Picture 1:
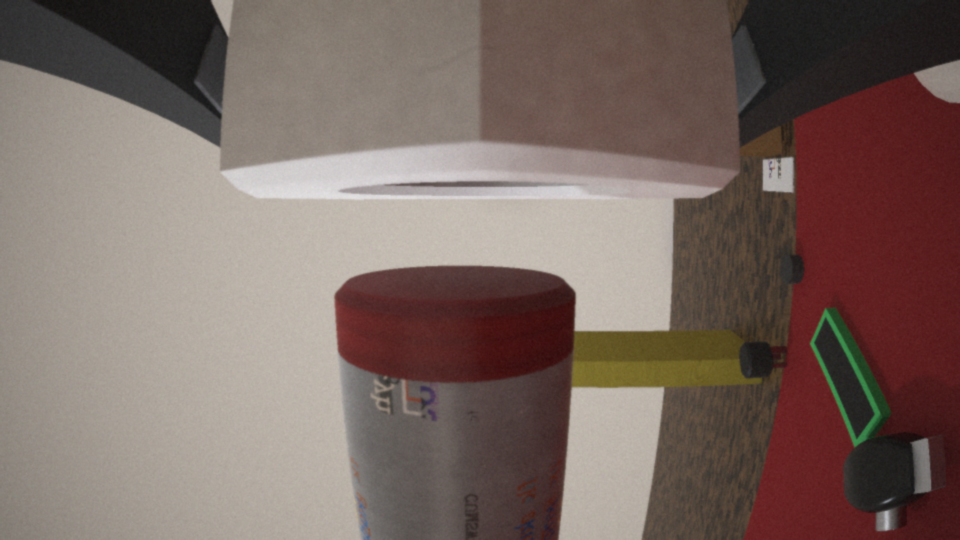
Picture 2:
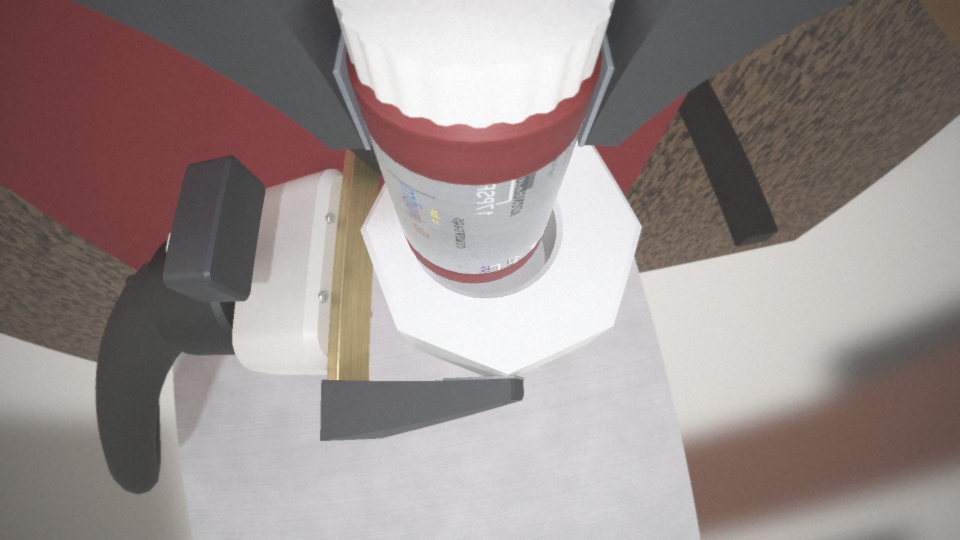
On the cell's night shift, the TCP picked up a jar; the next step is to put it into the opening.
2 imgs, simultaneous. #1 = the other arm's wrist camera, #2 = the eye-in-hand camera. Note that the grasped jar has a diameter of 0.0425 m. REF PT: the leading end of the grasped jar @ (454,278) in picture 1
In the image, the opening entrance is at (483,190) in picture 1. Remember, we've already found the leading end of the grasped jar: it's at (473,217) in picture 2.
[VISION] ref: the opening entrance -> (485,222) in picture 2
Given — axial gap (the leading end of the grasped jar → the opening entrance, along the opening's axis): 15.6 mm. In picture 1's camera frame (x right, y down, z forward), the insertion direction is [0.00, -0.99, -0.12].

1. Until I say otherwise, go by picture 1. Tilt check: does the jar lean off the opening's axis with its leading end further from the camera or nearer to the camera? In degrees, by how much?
1° nearer
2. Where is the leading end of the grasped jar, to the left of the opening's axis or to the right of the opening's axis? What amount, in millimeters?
5.2 mm left
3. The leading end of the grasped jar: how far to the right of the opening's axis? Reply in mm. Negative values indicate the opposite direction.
-5.2
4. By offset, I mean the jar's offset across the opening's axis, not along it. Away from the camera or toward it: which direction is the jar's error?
Toward the camera.
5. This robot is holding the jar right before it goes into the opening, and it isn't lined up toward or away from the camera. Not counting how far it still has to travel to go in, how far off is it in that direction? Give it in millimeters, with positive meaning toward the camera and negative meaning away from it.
+3.9 mm
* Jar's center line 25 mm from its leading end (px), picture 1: (456,408)
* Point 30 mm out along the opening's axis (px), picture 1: (483,350)
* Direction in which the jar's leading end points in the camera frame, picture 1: [0.00, -0.99, -0.13]
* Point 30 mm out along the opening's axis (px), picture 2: (487,179)
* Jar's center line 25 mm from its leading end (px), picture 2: (473,177)
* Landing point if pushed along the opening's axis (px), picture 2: (474,236)
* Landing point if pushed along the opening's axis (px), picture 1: (454,189)
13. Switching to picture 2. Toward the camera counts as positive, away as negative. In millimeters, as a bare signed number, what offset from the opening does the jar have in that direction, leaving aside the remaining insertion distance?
5.2
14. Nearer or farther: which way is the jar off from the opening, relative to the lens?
Nearer
